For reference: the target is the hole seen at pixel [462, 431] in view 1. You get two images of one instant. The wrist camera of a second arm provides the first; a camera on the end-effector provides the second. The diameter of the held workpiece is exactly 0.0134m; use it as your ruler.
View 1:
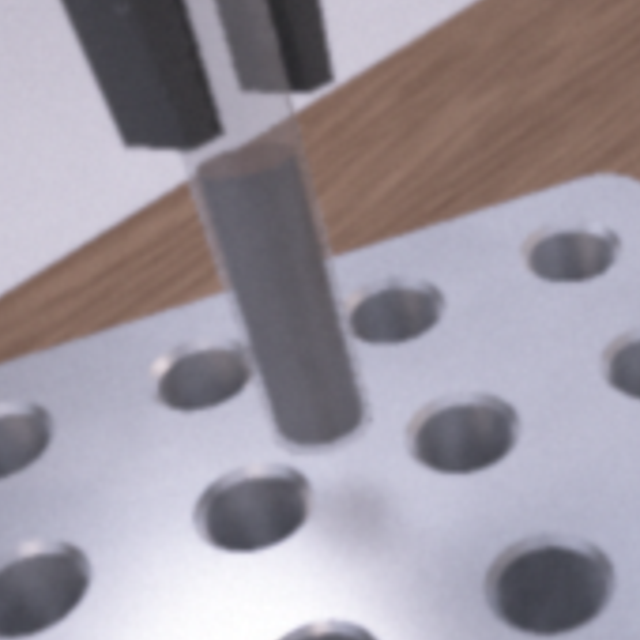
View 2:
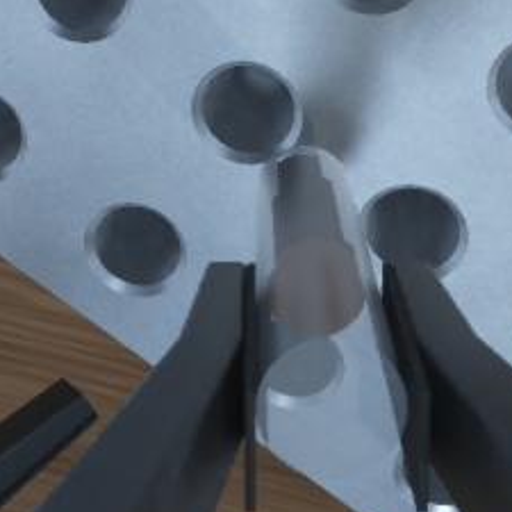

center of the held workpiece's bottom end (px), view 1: (324, 430)
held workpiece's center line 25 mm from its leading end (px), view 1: (271, 248)
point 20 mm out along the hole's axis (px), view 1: (441, 318)
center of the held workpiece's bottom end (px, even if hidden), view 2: (302, 190)
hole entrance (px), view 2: (411, 235)
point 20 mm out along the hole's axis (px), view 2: (402, 311)
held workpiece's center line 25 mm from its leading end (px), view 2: (311, 254)
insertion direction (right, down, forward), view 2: [0.18, -0.32, 0.93]
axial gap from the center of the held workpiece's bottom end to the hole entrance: 8.8 mm
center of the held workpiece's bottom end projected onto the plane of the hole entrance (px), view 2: (311, 162)
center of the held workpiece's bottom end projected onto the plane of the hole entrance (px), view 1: (338, 477)
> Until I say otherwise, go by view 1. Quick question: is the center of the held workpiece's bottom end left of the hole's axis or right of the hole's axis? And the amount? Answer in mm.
18.0 mm left
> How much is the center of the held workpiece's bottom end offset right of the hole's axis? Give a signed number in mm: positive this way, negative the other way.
-18.0
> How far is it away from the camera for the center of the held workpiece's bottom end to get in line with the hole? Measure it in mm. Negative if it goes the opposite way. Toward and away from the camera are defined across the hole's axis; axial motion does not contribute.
3.2
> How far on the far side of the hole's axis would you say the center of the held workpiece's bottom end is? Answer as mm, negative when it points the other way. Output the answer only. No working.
-3.2
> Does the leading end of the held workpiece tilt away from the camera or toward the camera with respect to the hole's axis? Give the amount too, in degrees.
15° toward
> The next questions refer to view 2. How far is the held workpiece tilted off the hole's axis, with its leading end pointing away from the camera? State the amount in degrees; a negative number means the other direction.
12
